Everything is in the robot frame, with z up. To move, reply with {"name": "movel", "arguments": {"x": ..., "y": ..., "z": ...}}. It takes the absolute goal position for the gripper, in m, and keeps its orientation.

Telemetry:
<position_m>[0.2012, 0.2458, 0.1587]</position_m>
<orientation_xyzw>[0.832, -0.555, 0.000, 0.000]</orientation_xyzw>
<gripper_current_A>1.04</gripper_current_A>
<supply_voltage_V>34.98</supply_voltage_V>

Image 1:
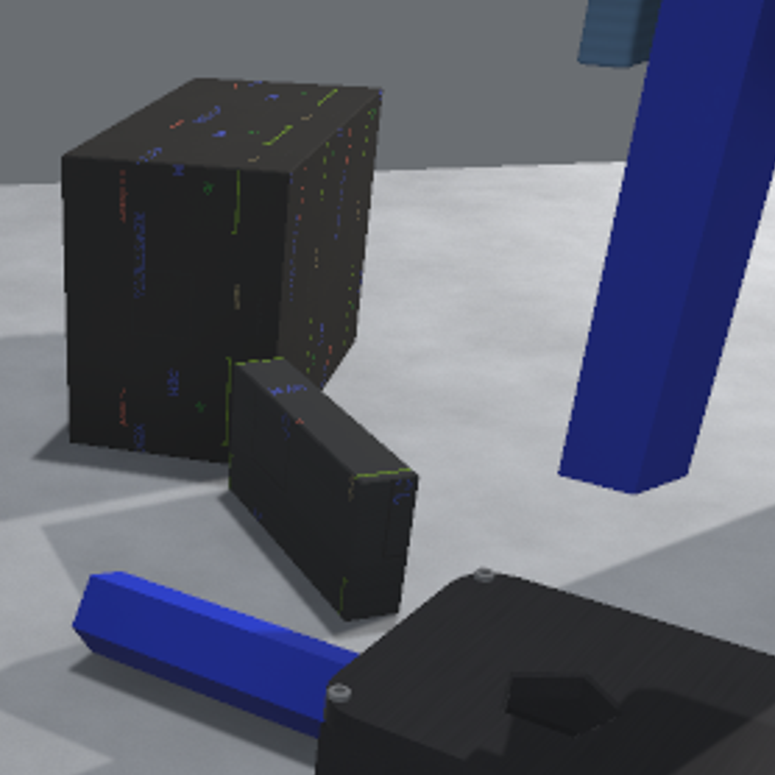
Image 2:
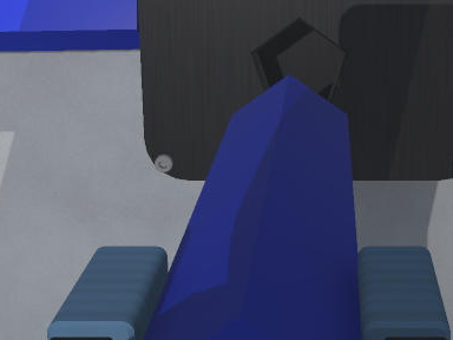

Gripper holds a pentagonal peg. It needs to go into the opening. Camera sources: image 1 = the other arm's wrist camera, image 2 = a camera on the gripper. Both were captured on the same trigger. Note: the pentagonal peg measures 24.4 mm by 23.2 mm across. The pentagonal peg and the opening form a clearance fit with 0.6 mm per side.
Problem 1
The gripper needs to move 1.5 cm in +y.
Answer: {"name": "movel", "arguments": {"x": 0.2012, "y": 0.2608, "z": 0.1587}}

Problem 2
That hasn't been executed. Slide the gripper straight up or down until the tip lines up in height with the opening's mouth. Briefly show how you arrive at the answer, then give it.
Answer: Now at [0.2012, 0.2458, 0.1587]
Move by [0.0000, 0.0000, -0.0530]
x: 0.2012 + 0.0000 = 0.2012
y: 0.2458 + 0.0000 = 0.2458
z: 0.1587 - 0.0530 = 0.1057
Answer: {"name": "movel", "arguments": {"x": 0.2012, "y": 0.2458, "z": 0.1057}}
